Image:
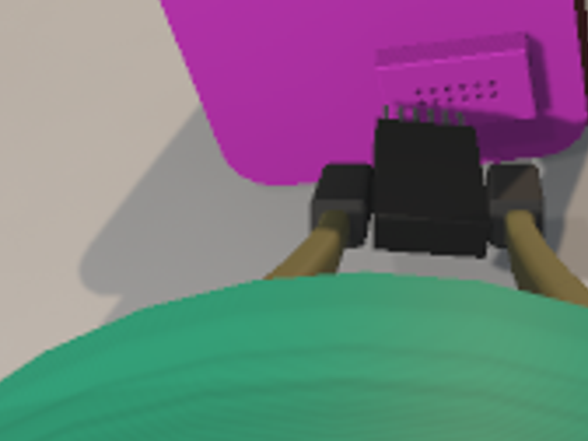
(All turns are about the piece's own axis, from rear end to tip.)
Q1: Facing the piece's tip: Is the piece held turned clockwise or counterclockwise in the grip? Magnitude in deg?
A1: counterclockwise, 9°
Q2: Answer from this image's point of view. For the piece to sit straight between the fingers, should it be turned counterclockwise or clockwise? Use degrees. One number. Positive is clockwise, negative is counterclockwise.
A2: -9
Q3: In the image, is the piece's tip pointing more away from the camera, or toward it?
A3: away
